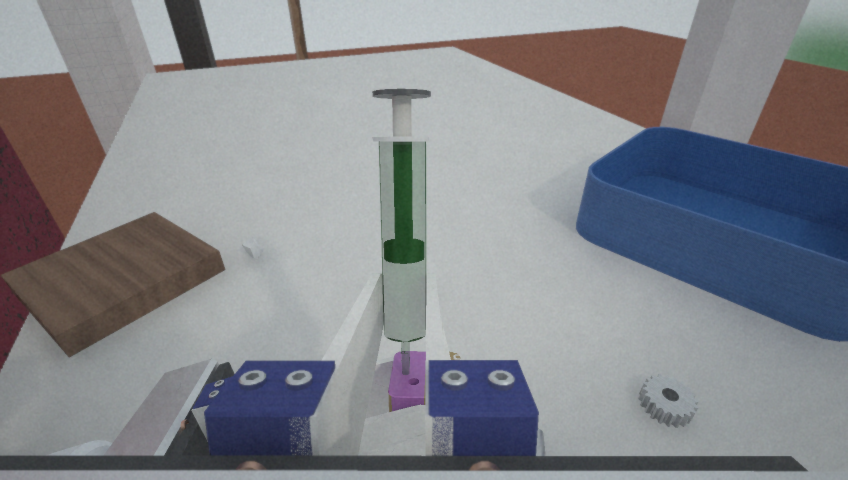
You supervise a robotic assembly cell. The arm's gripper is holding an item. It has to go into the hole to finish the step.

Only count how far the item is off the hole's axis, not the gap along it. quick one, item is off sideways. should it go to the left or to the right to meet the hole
to the right

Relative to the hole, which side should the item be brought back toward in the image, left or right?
Right

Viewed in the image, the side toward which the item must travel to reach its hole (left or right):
Right

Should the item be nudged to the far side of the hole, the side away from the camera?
No

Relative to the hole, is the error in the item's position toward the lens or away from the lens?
Away from the lens

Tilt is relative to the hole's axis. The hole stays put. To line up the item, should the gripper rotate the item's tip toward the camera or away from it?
Rotate the tip 5.4° away from the camera.

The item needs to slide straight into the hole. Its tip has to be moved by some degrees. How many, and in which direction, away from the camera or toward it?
5.4 degrees, away from the camera.

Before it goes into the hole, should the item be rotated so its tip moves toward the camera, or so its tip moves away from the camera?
It should be rotated so its tip moves away from the camera.
